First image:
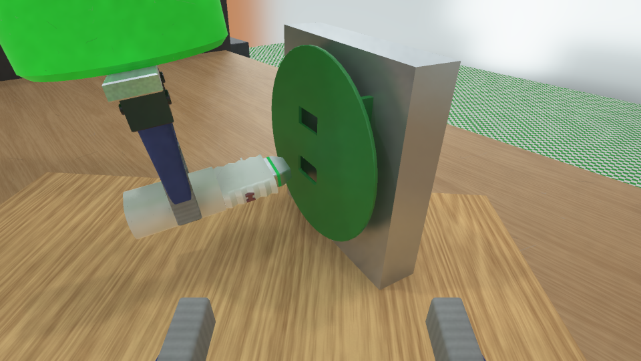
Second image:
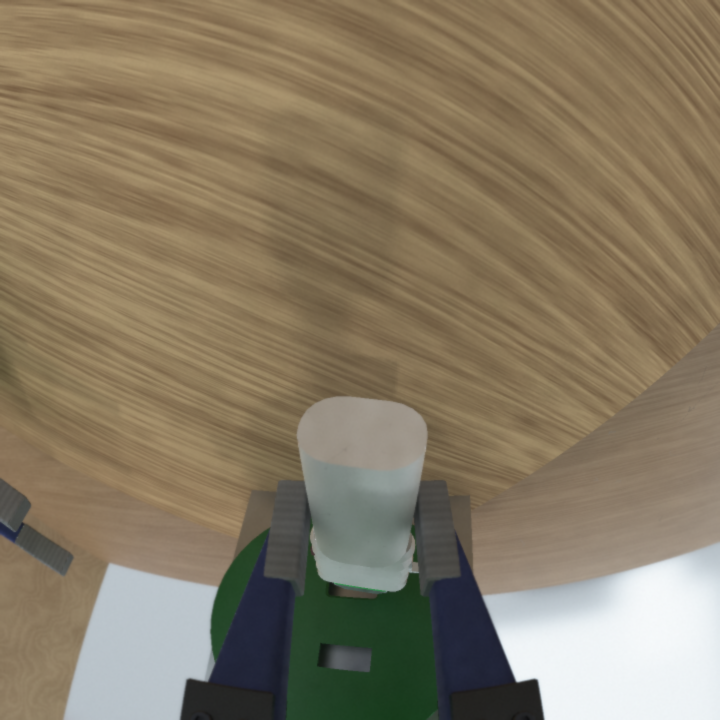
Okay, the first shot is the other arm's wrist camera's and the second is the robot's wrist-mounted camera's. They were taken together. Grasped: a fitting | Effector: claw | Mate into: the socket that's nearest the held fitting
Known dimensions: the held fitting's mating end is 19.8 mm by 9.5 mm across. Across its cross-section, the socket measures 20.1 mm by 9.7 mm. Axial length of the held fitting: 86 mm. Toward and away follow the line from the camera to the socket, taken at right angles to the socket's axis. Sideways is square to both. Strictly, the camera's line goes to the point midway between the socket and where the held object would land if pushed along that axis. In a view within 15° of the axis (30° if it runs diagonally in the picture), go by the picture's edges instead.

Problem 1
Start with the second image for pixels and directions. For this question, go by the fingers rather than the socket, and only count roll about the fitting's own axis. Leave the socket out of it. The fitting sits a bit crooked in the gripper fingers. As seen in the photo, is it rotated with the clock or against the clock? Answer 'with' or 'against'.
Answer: with

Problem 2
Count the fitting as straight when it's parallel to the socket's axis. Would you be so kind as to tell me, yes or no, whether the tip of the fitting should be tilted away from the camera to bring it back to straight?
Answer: Yes

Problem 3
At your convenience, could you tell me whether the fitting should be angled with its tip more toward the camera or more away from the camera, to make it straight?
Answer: Away

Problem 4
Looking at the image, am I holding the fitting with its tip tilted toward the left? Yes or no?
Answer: Yes

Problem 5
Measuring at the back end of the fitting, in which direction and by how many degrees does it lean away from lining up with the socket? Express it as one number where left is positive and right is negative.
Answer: -10°

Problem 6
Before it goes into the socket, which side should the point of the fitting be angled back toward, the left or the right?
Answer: It should be angled back toward the right.

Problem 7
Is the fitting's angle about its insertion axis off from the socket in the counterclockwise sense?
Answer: No.

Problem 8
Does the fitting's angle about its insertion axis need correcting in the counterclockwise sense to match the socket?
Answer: Yes.

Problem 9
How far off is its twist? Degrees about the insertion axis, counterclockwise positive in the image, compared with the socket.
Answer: -4

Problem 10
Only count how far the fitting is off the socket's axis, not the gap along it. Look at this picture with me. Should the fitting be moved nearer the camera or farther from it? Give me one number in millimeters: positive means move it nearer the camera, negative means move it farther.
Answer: -4 mm

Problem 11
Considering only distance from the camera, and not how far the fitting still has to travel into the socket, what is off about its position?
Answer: It is too close to the camera

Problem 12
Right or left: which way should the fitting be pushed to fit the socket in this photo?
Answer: It should be pushed to the left.

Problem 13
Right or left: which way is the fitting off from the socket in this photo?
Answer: It's off to the right.
